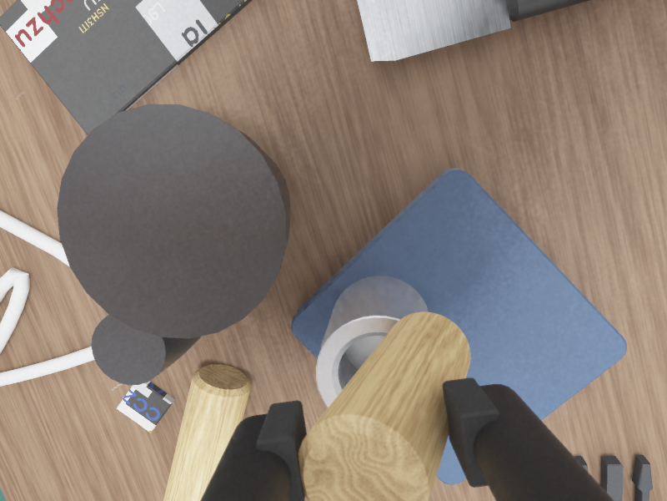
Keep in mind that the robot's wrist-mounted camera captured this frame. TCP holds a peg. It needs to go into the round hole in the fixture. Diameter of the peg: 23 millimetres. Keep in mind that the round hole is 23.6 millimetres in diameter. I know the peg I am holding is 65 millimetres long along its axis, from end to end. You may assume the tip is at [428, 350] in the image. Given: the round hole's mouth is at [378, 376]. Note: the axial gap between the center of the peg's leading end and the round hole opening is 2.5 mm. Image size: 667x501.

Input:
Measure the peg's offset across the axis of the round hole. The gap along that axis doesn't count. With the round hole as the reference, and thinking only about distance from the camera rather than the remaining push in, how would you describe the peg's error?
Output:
Closer to the camera than the target
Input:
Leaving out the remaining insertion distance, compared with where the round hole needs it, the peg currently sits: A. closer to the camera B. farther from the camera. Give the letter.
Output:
A
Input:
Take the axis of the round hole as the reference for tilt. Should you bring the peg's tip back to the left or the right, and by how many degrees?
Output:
The left, 15°
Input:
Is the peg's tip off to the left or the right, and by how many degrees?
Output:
The right, 15°
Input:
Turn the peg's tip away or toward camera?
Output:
toward
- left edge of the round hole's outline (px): [337, 378]
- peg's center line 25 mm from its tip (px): [408, 387]
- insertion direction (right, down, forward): [0.10, -0.20, 0.97]
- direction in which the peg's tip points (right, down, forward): [0.35, -0.17, 0.92]
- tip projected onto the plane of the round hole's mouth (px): [427, 346]
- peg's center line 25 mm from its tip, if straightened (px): [436, 392]
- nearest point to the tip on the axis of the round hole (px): [378, 380]
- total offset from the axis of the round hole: 16.6 mm
